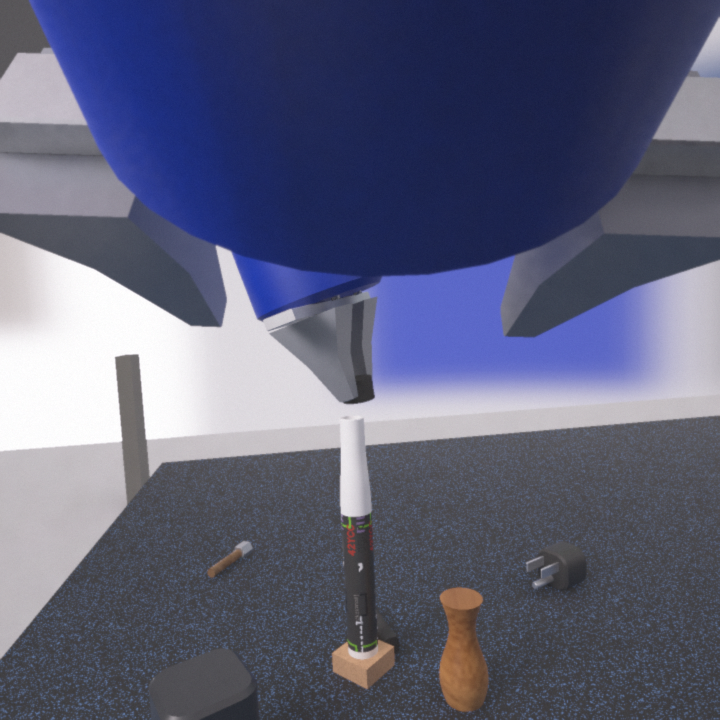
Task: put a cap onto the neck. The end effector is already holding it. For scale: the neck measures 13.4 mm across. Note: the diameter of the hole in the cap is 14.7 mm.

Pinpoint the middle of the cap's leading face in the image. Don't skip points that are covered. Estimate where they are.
[358, 400]

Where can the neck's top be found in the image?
[351, 417]

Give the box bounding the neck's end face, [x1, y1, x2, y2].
[339, 415, 363, 419]

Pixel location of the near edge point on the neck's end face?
[351, 419]

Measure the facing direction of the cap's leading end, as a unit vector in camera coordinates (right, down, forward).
[0.16, 0.97, 0.16]

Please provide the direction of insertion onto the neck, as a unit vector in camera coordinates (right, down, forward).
[0.05, 1.00, 0.09]

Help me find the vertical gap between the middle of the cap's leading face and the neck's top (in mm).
7.4

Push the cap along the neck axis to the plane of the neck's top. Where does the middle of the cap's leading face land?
[359, 412]

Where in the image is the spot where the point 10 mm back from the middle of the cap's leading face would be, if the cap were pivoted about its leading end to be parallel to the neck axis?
[358, 382]

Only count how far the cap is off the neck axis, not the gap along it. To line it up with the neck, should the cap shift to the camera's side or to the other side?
the camera's side

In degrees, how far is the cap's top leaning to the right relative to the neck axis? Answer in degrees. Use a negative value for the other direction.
-7

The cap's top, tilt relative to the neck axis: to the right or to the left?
left

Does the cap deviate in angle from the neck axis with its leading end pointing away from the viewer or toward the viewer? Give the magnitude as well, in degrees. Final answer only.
4° away

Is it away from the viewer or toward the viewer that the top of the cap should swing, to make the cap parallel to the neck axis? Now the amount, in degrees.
4° away
